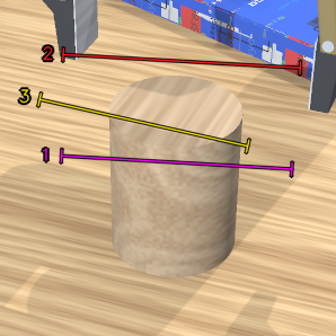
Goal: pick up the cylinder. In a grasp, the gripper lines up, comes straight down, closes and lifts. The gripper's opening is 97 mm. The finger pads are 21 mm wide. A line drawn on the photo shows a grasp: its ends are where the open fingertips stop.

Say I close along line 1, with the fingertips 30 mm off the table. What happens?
It's held firmly, and lifts cleanly.
